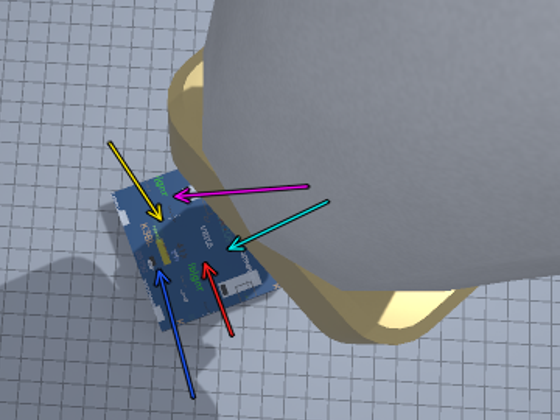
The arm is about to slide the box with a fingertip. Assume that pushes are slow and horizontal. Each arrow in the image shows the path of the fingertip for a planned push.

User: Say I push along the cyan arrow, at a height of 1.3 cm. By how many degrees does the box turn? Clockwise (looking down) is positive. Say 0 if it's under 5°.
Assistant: 9
